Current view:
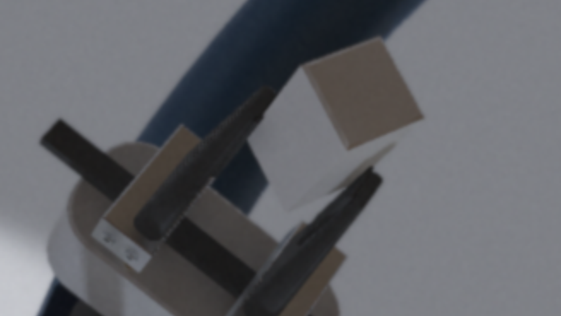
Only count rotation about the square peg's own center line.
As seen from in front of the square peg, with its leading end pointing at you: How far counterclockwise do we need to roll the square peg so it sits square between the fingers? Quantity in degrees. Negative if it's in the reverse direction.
27
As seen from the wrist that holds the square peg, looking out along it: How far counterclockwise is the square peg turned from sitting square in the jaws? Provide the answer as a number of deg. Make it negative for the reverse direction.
27
